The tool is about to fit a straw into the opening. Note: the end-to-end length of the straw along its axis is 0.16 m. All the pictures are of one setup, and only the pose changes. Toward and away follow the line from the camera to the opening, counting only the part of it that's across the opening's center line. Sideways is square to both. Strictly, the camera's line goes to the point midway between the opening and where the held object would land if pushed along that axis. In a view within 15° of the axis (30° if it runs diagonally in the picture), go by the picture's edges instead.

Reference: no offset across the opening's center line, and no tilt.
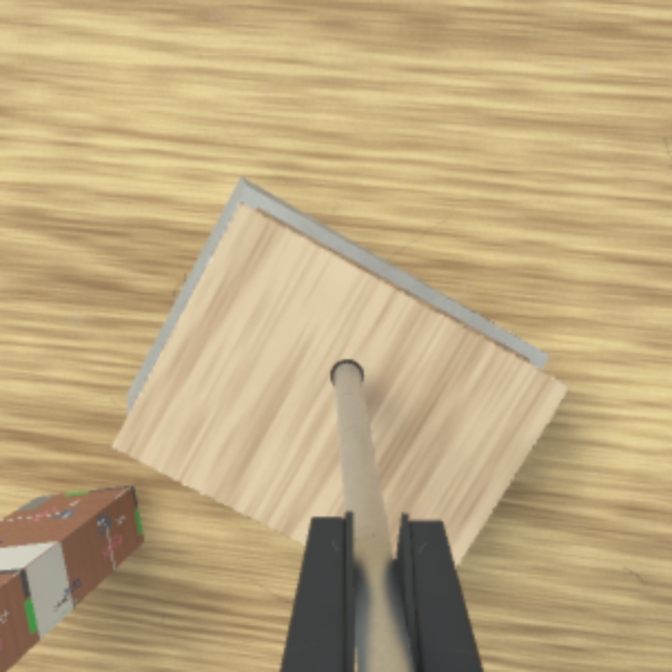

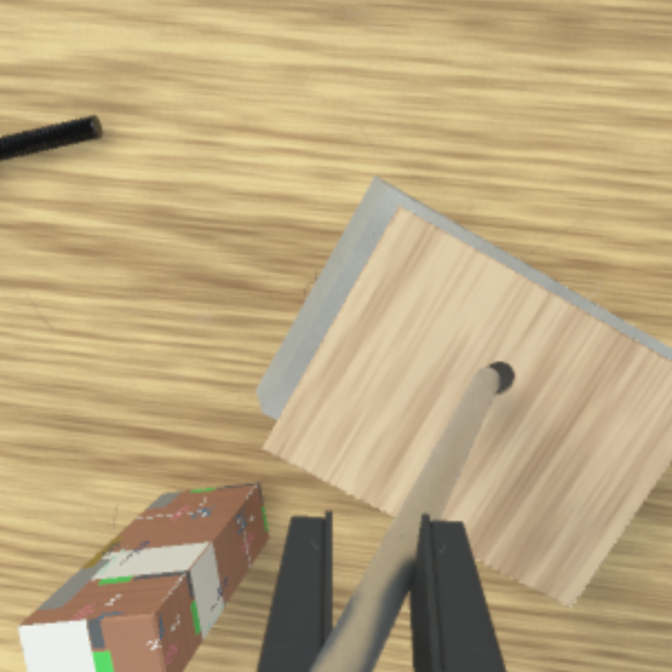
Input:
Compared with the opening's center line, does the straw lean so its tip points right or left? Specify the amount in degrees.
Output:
12 degrees right
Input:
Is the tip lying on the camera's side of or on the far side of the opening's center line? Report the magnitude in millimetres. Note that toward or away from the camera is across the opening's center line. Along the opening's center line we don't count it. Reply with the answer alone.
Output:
2.3 mm to the camera's side
